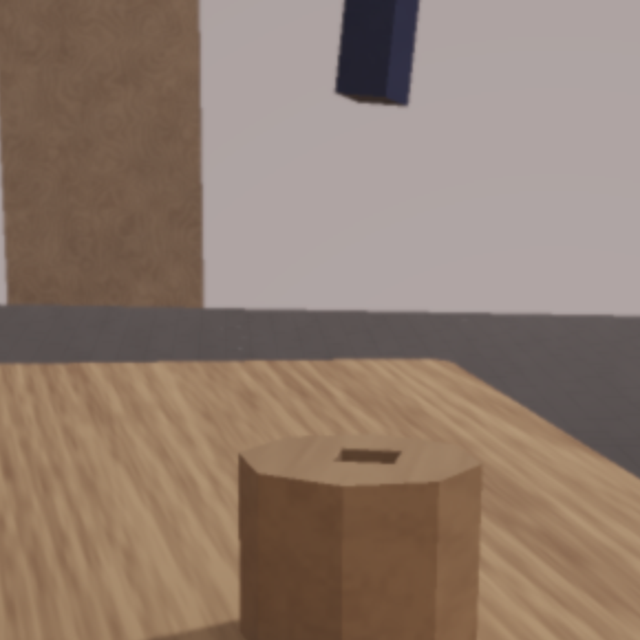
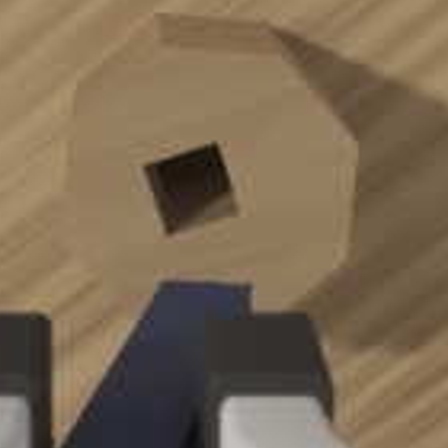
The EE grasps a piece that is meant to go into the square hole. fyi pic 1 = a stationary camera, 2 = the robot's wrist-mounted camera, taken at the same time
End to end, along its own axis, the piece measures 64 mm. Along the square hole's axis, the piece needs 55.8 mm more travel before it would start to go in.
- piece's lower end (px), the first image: x=371, y=100
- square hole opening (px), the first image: x=367, y=455
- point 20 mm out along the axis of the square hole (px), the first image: x=368, y=333
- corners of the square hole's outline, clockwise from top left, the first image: x=341, y=448, x=400, y=451, x=393, y=463, x=332, y=460
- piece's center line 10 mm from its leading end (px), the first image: x=378, y=33
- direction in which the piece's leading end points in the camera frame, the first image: [-0.12, 0.98, 0.13]
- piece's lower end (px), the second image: x=207, y=324
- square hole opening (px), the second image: x=192, y=190
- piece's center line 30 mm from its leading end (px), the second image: x=158, y=425
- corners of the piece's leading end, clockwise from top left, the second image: x=163, y=279, x=252, y=283, x=250, y=369, x=163, y=364
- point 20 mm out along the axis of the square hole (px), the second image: x=199, y=230
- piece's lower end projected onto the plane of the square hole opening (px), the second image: x=188, y=192
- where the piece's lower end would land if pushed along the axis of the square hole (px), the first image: x=367, y=455

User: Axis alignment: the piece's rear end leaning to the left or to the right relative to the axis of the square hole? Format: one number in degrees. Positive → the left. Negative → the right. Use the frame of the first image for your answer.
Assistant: -5

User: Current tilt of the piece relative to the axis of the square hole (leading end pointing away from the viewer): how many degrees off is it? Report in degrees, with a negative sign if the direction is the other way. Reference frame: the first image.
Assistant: -9

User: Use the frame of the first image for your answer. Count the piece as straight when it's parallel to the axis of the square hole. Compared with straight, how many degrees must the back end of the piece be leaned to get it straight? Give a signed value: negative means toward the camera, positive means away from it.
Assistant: -9°

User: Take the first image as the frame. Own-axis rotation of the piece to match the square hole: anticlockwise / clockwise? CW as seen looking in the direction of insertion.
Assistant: anticlockwise
